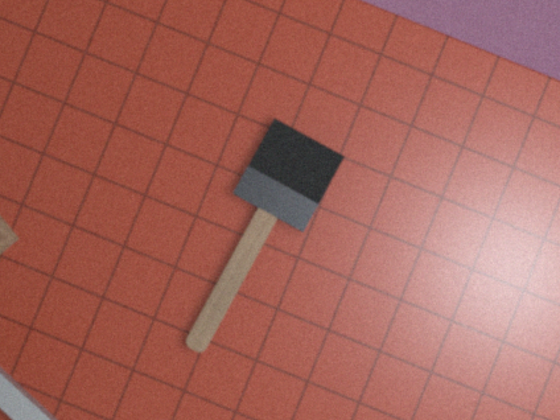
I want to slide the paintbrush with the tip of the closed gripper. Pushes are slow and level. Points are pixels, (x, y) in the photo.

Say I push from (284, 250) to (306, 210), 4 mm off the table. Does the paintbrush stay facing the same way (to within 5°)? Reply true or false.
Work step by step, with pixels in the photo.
In the photo, it goes mostly up.
The center of mass is at (268, 213).
The push's line passes right of the center of mass.
Pushing up, right of the center of mass, turns it counterclockwise.
Answer: false
